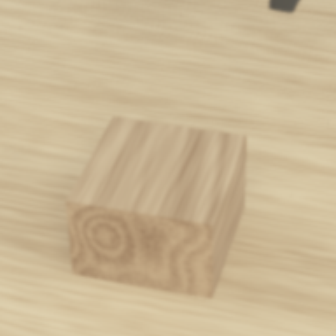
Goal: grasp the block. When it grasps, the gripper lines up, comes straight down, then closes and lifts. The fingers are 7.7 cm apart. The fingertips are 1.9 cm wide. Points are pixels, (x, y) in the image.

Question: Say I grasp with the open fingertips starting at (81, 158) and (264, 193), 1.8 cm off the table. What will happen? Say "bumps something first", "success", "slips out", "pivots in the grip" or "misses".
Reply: success
